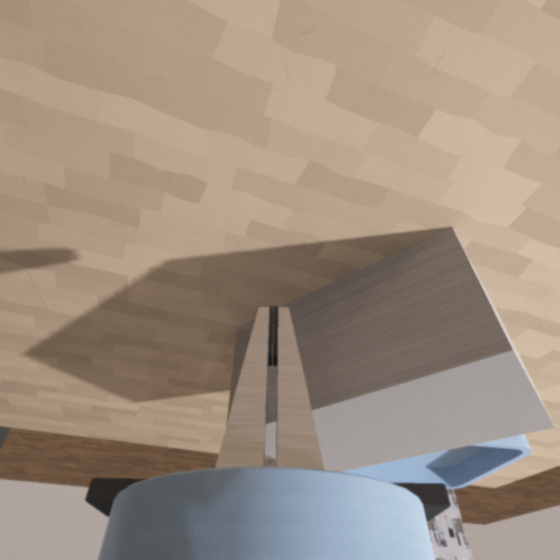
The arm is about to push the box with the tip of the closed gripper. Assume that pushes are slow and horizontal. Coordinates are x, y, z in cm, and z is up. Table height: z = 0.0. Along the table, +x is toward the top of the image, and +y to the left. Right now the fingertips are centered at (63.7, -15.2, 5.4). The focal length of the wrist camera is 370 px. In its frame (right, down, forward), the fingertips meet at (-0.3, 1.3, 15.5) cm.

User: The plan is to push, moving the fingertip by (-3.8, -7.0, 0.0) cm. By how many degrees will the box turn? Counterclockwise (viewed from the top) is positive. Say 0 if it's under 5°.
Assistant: -19

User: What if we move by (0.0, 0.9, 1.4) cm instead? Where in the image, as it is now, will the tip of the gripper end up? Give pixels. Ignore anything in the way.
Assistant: (249, 339)

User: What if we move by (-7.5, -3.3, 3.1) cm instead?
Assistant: (339, 451)

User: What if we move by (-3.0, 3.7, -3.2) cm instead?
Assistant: (207, 300)

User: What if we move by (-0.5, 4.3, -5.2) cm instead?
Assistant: (193, 239)

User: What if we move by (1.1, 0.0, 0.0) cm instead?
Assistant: (273, 295)

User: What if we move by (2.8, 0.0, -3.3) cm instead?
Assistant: (274, 208)

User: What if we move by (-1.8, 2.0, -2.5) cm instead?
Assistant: (235, 294)
